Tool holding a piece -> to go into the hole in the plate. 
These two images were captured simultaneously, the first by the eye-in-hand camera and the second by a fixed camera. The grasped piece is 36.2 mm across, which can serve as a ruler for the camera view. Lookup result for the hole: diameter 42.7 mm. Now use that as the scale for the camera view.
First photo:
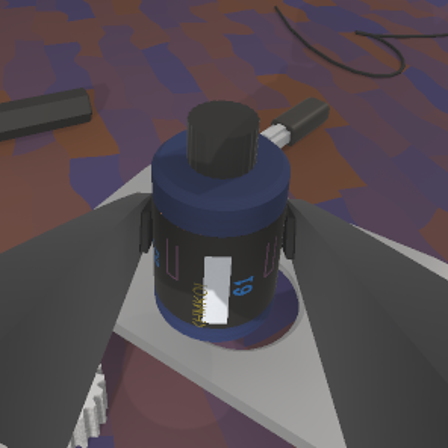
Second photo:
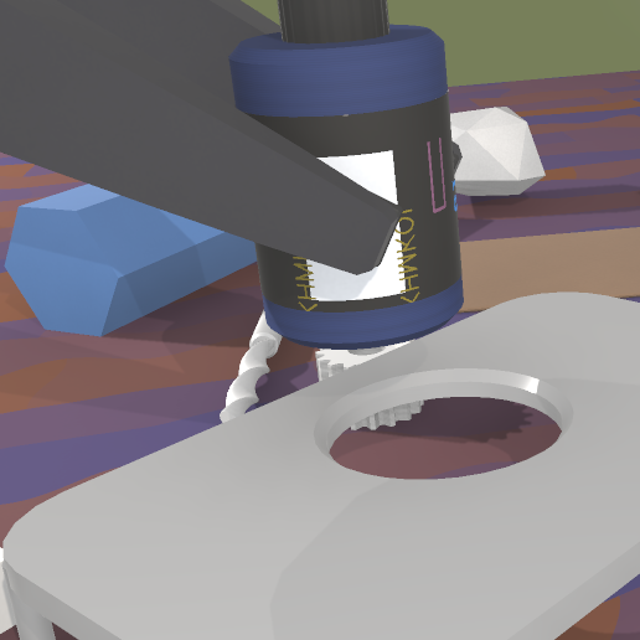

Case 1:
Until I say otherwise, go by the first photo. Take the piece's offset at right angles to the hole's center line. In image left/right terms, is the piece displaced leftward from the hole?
Yes
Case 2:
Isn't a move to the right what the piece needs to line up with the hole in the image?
Yes
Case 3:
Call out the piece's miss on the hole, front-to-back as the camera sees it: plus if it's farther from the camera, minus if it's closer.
-16 mm
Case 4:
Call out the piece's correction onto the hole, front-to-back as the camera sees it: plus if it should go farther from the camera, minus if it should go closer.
+16 mm
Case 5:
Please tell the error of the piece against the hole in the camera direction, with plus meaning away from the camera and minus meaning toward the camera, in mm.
-16 mm
